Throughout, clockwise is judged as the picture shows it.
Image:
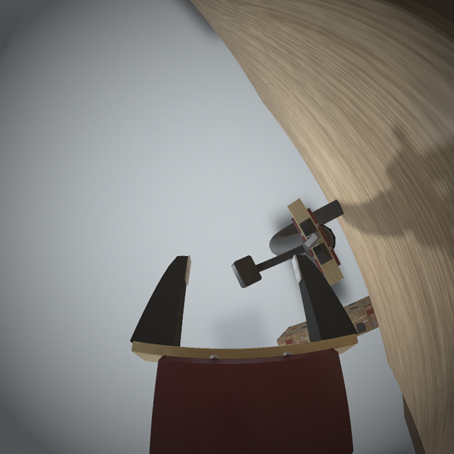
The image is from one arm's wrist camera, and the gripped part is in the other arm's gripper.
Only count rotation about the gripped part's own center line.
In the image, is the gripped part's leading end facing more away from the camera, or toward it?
toward
